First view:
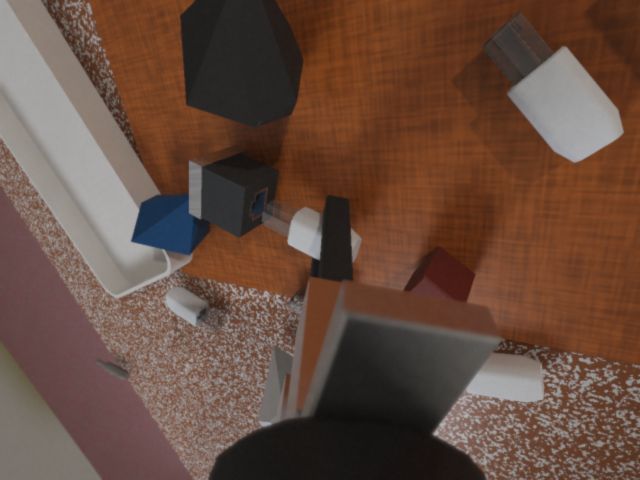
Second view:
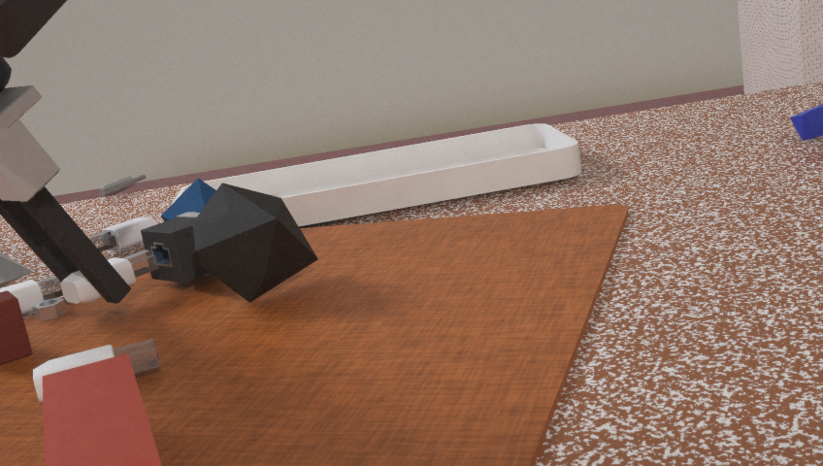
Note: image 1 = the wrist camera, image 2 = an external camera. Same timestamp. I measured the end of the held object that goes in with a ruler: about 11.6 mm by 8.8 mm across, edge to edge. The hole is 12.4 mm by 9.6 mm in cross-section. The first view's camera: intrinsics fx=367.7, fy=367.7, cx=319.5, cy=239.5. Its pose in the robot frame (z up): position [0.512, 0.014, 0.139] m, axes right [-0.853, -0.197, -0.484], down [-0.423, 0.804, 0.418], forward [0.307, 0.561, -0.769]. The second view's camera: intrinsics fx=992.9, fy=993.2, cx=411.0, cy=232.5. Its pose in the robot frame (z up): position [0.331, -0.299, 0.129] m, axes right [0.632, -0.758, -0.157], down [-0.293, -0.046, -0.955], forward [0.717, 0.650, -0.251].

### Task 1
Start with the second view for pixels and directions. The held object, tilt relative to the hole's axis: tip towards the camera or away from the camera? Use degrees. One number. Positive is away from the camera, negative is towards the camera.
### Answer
-0.2

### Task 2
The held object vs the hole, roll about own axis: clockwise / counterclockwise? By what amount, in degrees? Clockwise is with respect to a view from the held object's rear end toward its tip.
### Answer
0.0°

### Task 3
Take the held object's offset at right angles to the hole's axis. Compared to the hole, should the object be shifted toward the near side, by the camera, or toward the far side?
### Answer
Toward the near side, 2 mm.

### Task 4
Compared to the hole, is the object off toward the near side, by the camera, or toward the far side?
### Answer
Toward the far side, 2 mm.
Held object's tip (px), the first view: (269, 211)
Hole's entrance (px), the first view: (259, 204)
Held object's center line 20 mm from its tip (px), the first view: (306, 230)
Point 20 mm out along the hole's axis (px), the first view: (296, 222)
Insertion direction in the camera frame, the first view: [-0.85, -0.42, 0.31]
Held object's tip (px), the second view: (150, 260)
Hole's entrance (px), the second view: (161, 256)
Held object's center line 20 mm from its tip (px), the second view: (115, 274)
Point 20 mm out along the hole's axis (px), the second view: (126, 269)
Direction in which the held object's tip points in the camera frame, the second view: [0.63, -0.30, 0.71]
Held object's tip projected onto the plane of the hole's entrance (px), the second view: (159, 257)
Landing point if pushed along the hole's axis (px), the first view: (260, 207)

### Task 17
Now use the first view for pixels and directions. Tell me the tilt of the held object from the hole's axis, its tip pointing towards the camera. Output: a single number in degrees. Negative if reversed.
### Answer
0.3
